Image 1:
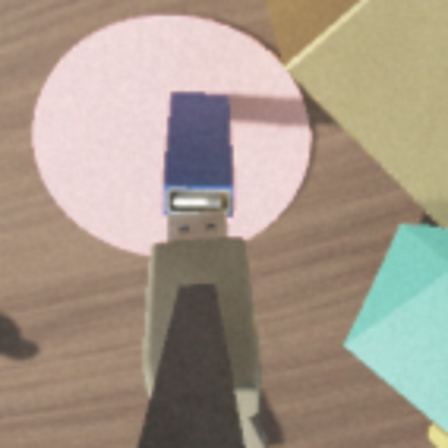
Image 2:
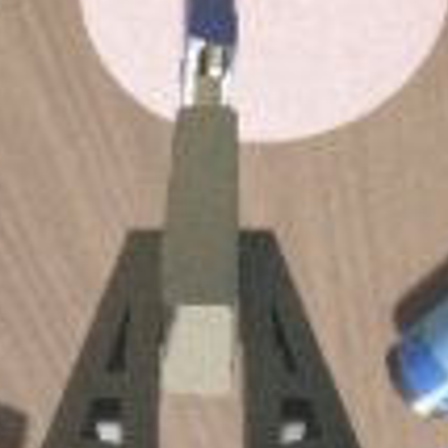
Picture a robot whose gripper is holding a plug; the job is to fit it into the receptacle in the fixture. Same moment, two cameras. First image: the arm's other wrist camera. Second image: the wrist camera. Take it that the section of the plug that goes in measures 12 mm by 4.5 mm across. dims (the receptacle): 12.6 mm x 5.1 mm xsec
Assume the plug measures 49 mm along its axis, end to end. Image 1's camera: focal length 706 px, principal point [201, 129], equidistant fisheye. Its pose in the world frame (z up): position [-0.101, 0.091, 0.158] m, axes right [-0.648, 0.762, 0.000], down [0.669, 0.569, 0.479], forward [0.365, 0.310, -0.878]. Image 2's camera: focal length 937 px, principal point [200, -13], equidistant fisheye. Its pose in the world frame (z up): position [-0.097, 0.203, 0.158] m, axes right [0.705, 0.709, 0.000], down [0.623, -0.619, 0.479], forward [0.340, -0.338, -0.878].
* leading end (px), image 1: [197, 220]
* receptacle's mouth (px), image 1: [198, 201]
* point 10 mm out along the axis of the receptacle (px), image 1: [198, 230]
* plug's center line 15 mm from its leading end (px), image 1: [199, 266]
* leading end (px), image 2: [209, 106]
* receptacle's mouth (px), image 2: [208, 81]
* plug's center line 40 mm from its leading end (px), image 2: [199, 296]
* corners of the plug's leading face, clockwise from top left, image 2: [194, 73], [224, 73], [223, 138], [194, 138]
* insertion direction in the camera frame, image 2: [0.00, -0.48, 0.88]
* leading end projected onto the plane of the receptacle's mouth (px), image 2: [208, 81]
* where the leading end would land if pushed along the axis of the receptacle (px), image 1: [198, 201]

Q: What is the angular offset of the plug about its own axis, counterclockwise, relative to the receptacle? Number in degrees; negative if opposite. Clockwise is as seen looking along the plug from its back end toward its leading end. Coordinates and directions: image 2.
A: 6

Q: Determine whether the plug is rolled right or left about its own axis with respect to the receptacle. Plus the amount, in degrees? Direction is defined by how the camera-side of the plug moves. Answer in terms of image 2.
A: left, 6°

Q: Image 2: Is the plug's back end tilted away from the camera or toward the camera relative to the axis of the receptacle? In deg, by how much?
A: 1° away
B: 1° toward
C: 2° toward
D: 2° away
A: C

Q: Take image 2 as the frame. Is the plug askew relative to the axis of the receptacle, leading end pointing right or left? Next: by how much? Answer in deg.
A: right, 2°

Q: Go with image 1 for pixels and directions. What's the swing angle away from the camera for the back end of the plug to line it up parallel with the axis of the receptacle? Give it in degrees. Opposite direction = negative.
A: 2

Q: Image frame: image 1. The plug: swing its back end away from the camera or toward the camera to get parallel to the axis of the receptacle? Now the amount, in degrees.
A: away, 2°
